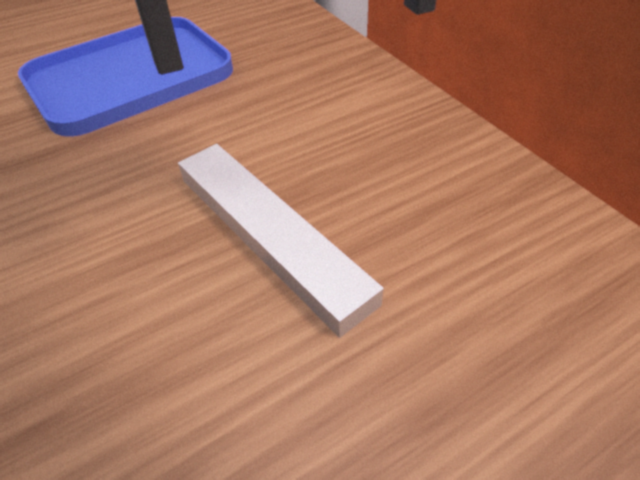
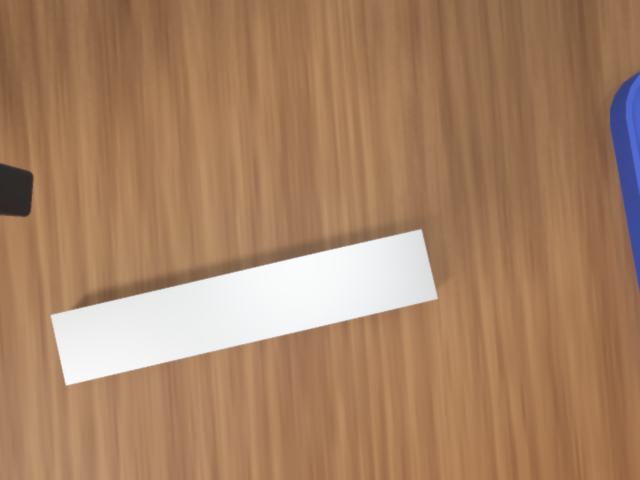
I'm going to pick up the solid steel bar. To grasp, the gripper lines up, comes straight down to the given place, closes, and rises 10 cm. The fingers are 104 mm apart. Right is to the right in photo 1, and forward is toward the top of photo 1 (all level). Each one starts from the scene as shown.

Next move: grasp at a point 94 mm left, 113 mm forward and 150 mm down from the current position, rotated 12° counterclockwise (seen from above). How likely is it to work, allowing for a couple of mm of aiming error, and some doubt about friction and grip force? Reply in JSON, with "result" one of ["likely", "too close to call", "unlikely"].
{"result": "unlikely"}

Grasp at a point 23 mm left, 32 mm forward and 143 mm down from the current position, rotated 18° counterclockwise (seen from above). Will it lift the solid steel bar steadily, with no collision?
Yes.

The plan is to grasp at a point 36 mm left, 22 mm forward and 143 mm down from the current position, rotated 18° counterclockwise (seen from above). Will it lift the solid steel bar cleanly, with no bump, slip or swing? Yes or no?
Yes

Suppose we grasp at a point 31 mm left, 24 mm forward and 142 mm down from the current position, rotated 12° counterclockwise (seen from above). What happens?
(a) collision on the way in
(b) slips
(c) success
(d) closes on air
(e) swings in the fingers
c

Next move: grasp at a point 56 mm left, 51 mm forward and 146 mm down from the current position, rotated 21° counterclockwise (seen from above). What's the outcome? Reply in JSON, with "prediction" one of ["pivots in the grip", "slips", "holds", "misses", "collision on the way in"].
{"prediction": "pivots in the grip"}

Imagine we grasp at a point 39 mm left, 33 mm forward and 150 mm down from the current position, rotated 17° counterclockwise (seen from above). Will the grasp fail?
No

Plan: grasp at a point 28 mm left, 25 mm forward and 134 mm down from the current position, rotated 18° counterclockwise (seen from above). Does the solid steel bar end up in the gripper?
No

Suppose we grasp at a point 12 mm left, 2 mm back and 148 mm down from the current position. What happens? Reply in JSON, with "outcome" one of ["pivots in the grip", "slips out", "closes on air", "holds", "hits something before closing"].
{"outcome": "pivots in the grip"}
